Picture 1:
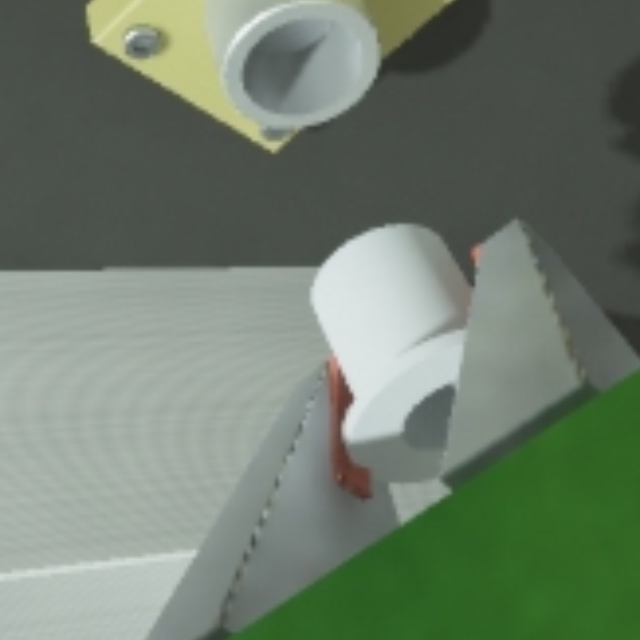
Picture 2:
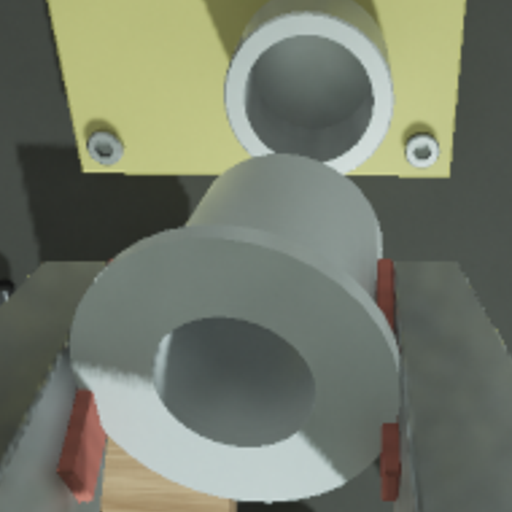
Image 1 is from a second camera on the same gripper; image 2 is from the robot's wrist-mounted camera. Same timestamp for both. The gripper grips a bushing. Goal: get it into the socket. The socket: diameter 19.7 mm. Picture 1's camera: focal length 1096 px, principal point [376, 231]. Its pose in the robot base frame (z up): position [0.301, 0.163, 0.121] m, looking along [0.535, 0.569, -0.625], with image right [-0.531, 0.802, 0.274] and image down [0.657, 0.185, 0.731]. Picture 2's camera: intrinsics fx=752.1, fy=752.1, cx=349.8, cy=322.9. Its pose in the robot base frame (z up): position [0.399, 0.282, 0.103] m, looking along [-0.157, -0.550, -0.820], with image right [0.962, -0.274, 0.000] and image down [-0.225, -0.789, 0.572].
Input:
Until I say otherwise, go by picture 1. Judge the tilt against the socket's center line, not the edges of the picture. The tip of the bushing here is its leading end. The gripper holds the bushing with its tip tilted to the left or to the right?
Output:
The tip is tilted to the left.
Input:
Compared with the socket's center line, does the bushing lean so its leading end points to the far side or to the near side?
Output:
Far side
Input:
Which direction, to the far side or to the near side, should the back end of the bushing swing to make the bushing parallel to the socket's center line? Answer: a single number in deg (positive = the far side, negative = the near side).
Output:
3.1
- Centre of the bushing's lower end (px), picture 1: [380, 279]
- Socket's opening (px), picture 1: [303, 68]
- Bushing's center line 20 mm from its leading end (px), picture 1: [440, 393]
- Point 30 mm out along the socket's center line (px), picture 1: [352, 204]
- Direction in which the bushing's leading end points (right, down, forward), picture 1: [-0.36, -0.66, 0.66]
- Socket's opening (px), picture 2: [309, 102]
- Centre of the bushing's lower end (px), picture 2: [288, 242]
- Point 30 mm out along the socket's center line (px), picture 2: [297, 186]
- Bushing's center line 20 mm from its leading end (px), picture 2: [243, 359]
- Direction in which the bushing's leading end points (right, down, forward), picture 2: [0.12, -0.57, 0.82]
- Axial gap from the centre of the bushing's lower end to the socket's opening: 44 mm
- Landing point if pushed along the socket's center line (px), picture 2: [308, 102]
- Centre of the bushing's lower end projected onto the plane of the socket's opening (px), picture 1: [303, 68]
